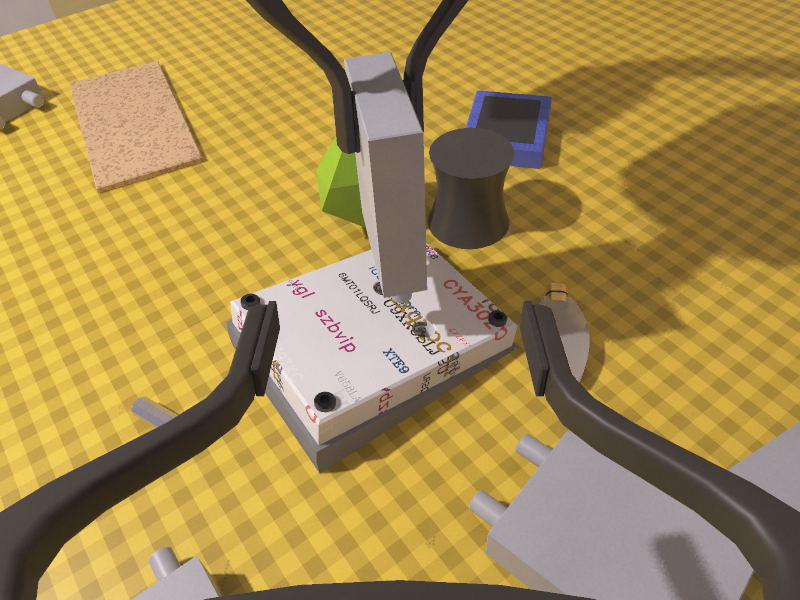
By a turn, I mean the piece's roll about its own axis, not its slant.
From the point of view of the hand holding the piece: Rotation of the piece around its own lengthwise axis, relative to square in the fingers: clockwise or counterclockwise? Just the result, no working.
clockwise
